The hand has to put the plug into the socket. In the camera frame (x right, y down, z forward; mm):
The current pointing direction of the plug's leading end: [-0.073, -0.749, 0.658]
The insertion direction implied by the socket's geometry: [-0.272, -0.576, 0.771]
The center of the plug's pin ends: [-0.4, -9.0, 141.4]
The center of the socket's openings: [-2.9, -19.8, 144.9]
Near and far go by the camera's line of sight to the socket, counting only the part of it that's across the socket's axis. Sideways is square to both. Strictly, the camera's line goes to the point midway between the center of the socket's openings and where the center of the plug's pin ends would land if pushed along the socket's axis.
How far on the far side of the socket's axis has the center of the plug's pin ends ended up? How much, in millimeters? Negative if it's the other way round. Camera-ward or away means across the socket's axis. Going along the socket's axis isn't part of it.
6

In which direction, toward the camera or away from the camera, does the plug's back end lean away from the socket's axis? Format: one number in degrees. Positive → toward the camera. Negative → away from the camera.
-6.7

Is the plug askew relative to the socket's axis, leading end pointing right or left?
right
